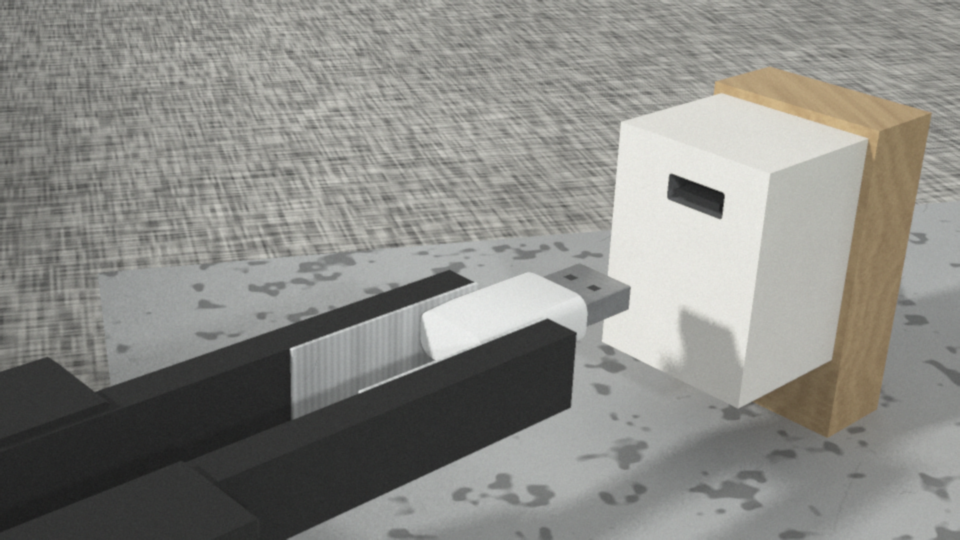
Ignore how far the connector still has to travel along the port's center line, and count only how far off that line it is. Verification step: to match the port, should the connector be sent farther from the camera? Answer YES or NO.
NO
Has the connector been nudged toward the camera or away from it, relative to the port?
Away from it
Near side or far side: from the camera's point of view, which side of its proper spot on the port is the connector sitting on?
Far side
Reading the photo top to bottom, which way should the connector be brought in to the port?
Toward the top
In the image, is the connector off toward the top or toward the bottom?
Bottom
